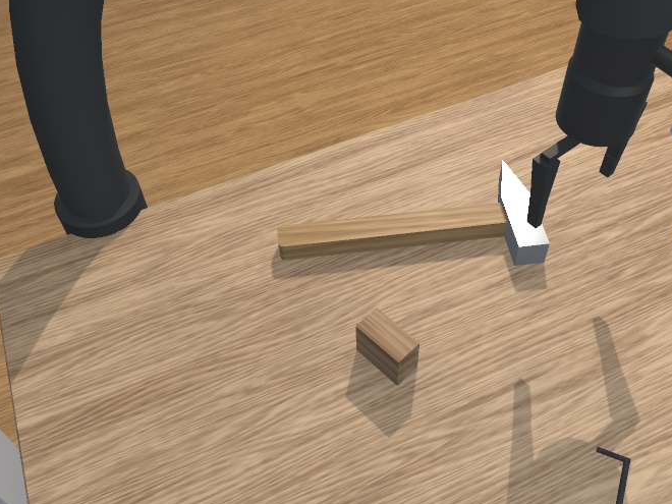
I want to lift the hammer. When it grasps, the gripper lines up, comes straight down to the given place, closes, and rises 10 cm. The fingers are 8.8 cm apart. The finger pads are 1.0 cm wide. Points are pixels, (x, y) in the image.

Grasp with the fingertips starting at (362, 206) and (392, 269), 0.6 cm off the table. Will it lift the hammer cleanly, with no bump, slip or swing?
No.
